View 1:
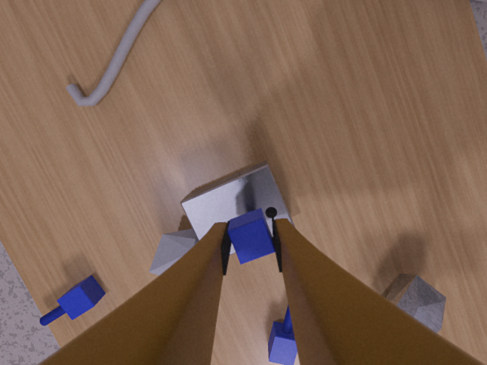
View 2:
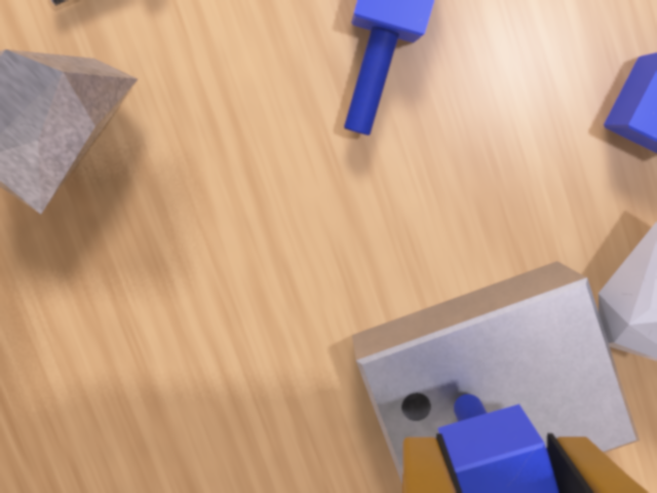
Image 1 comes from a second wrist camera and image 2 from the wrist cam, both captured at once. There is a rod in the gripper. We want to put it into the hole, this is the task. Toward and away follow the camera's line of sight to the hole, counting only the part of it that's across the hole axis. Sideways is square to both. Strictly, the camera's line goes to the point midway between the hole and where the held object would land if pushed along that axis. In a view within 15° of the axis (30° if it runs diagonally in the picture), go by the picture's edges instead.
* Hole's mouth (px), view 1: [271, 212]
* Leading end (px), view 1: [251, 216]
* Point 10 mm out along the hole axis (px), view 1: [272, 217]
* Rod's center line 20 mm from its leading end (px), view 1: [251, 227]
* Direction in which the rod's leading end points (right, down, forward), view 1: [0.02, -0.15, 0.99]
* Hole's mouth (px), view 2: [416, 406]
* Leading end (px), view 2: [467, 407]
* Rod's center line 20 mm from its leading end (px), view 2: [486, 447]
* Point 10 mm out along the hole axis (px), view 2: [422, 424]
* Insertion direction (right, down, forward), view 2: [-0.01, -0.15, 0.99]
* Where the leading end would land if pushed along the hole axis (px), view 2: [465, 403]
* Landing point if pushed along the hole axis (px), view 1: [251, 214]
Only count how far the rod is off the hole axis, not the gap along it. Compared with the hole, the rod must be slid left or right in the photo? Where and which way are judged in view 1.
Right
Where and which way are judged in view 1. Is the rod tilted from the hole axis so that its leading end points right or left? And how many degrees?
1 degree left
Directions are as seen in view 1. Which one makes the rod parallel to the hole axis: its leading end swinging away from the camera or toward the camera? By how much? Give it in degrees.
1 degree toward
